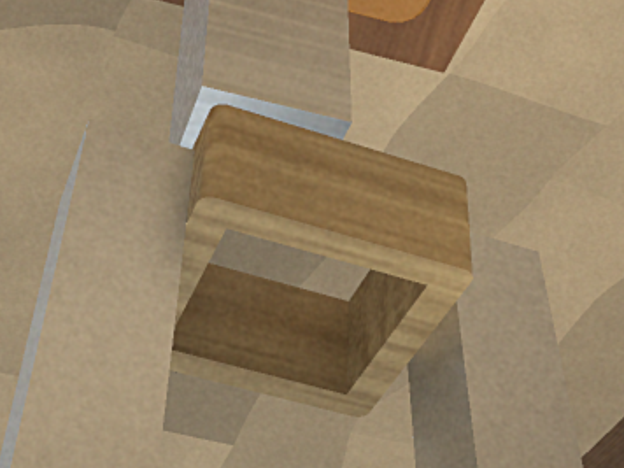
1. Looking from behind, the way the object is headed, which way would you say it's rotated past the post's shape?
Clockwise.
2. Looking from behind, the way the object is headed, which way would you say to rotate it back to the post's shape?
Counterclockwise.
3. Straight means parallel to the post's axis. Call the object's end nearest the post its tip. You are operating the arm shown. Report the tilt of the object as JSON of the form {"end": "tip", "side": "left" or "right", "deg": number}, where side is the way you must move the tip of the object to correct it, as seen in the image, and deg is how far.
{"end": "tip", "side": "left", "deg": 2.3}
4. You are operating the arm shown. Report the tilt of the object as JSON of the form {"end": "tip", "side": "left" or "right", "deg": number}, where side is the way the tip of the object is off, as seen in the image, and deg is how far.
{"end": "tip", "side": "right", "deg": 2.3}
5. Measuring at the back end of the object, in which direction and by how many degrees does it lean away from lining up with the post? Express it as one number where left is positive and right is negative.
+2.3°
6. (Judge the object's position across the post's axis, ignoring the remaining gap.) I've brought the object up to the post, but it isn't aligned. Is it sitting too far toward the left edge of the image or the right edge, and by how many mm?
The right edge, 4.1 mm
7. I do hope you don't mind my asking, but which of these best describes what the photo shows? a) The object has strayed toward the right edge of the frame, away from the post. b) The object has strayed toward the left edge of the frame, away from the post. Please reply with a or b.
a
